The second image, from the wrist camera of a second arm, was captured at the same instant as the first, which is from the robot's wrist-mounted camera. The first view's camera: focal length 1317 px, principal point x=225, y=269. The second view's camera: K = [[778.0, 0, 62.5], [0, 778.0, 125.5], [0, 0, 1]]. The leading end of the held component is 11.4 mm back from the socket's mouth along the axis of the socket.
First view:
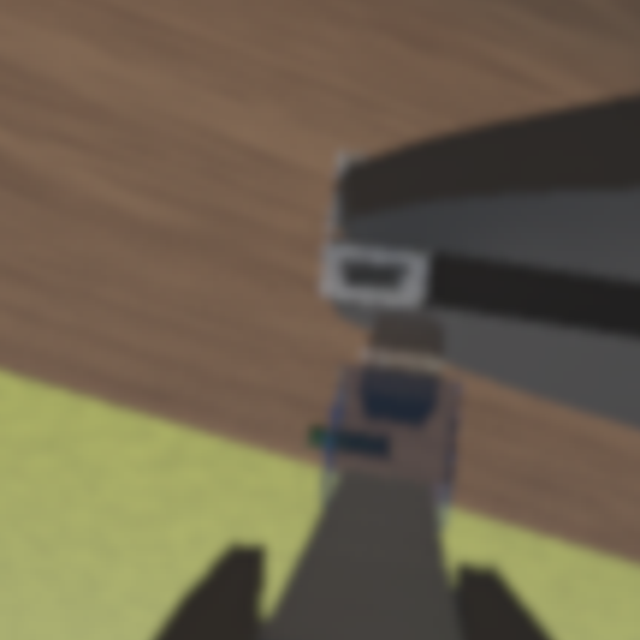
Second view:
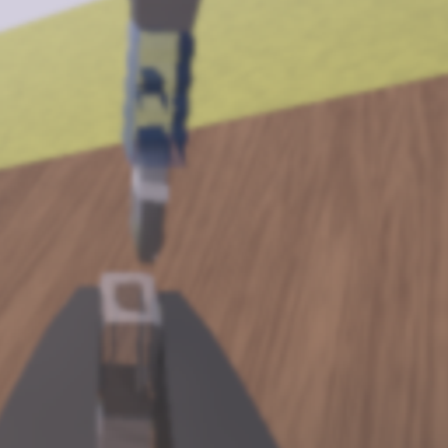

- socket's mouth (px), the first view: x=373, y=276
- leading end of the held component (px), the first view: x=409, y=316
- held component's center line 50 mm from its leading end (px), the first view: x=377, y=550
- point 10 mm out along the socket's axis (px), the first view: x=369, y=313
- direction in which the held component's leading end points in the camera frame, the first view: [0.19, -0.54, 0.82]
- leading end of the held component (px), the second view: x=144, y=257
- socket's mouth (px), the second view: x=130, y=295
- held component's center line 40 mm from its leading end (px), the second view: x=160, y=31
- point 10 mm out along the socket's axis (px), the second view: x=133, y=247
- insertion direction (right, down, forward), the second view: [-0.03, 0.94, 0.34]
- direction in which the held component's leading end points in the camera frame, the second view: [-0.03, 0.96, 0.29]
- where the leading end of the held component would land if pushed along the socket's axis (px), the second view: x=140, y=313
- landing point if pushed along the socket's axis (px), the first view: x=411, y=274

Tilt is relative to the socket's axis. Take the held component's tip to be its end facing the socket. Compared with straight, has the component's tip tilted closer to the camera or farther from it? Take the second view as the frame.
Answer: Closer to the camera.

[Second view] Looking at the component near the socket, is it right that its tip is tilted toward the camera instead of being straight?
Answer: Yes

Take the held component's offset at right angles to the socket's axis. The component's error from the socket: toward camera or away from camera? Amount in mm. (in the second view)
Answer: Toward camera, 6 mm.

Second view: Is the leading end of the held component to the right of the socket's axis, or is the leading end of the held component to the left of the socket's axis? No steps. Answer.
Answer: right
